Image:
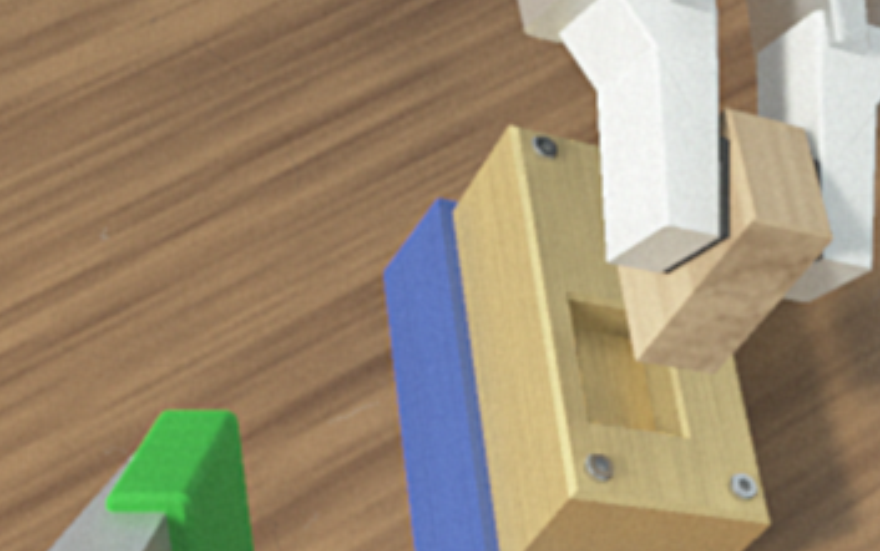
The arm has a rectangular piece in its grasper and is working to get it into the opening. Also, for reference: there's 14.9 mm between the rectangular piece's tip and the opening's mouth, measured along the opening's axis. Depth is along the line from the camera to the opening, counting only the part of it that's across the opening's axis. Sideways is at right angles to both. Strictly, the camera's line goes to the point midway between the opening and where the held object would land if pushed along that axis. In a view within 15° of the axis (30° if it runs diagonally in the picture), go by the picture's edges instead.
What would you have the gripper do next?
It's lined up and straight, so guide it straight in.
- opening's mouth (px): [627, 363]
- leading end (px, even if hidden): [662, 314]
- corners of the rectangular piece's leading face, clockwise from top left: [617, 257], [687, 271], [708, 372], [636, 360]
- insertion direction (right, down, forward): [-0.50, 0.53, 0.69]
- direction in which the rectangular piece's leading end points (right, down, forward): [-0.50, 0.53, 0.69]
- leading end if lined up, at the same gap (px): [668, 314]
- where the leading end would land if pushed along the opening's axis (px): [622, 364]
